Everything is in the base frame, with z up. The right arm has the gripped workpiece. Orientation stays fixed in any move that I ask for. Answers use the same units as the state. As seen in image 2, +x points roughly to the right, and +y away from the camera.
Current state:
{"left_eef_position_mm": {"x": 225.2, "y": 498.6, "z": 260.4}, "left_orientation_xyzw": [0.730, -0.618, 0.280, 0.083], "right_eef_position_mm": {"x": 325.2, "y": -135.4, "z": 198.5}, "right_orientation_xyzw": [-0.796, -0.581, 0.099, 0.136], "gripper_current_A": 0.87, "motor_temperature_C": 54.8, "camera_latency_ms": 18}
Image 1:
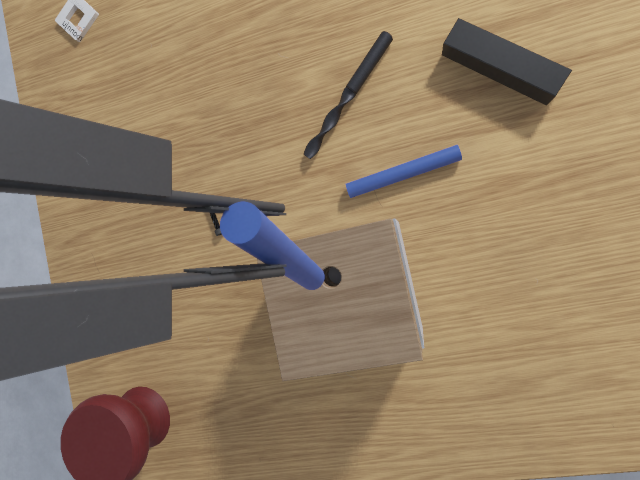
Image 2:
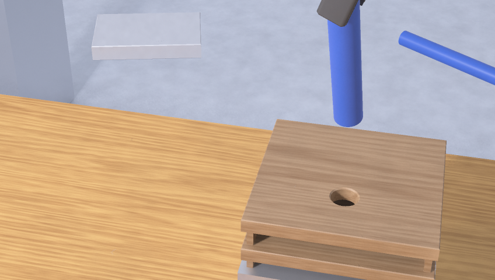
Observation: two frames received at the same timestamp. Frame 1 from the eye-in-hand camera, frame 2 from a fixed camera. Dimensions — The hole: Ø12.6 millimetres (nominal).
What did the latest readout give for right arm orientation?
[-0.796, -0.581, 0.099, 0.136]

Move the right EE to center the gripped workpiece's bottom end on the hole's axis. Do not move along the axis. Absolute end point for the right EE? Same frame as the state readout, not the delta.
{"x": 326.7, "y": -131.6, "z": 198.5}

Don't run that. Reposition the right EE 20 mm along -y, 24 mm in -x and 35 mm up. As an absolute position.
{"x": 301.2, "y": -155.4, "z": 233.5}
